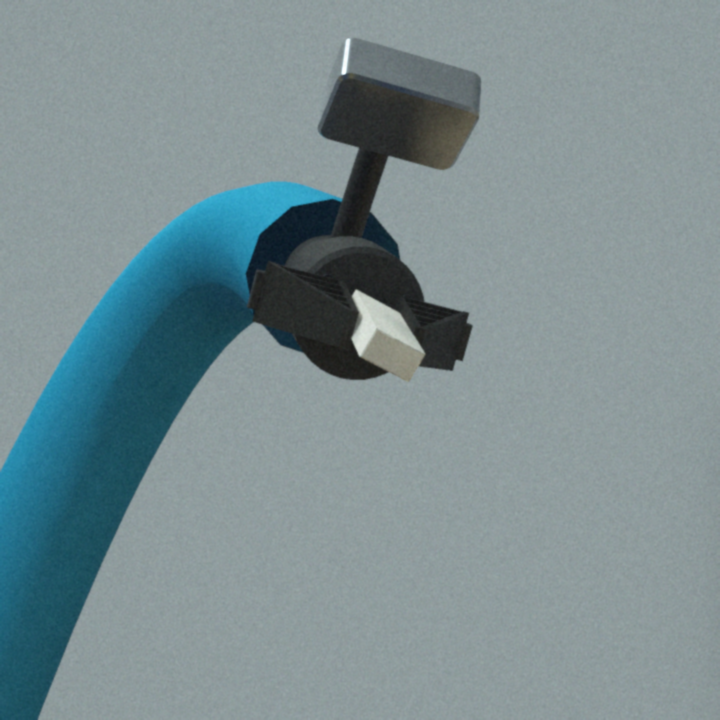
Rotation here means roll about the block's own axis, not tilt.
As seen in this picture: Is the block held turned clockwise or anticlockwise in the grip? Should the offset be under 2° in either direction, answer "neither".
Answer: clockwise
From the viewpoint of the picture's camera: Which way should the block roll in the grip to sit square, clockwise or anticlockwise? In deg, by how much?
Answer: anticlockwise, 14.0°
